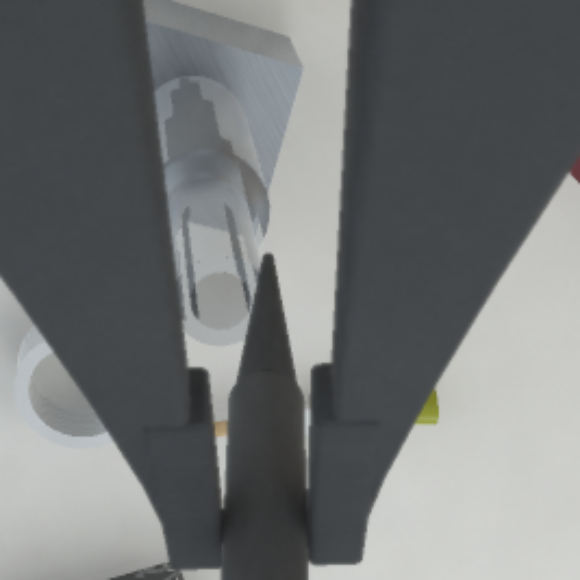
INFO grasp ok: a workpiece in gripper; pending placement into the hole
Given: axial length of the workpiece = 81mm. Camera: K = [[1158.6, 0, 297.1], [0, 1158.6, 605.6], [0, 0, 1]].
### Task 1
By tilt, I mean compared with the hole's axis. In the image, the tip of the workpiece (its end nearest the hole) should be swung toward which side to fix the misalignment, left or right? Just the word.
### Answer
left
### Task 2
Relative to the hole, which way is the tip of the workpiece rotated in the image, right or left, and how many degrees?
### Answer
Right, 8 degrees
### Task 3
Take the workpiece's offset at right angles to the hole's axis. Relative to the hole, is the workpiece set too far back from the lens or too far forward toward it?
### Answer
Too far forward toward the lens, 5.9 mm.
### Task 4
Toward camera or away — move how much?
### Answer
5.9 mm away from the camera.
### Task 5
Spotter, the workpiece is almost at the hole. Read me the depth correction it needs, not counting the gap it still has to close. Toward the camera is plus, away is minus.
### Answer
-5.9 mm
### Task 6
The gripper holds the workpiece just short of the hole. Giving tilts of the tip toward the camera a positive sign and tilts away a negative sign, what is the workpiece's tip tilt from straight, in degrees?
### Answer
+9°
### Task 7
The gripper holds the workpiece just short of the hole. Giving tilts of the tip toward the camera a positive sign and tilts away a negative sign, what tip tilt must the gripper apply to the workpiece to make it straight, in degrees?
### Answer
-9°
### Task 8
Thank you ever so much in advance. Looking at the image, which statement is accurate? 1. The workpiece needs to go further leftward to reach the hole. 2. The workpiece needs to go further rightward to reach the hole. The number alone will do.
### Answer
1
